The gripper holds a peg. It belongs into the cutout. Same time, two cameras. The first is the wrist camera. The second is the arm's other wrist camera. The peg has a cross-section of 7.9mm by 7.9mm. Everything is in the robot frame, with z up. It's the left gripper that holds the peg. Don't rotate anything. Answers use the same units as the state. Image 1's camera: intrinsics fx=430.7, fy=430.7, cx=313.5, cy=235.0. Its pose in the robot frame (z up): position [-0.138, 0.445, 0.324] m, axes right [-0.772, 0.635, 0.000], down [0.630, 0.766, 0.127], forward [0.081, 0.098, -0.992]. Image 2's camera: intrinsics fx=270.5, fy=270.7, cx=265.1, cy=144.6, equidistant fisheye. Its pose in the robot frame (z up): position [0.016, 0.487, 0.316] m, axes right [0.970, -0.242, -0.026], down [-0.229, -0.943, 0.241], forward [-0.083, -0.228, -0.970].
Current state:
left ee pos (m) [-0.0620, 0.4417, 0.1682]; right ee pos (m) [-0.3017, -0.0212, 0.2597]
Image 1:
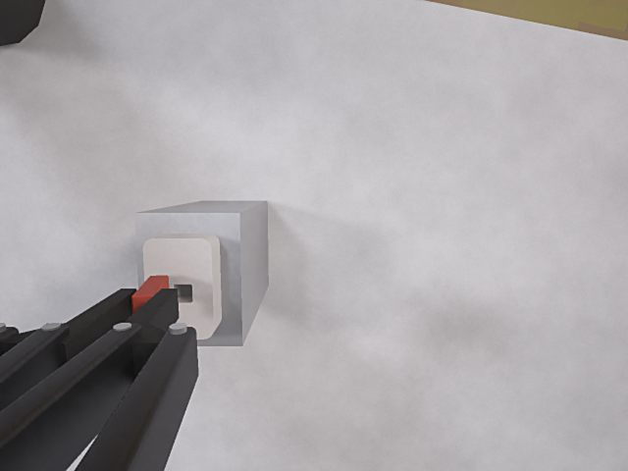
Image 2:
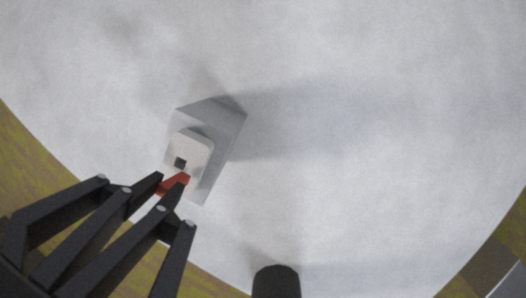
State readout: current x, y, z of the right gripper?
[-0.3017, -0.0212, 0.2597]
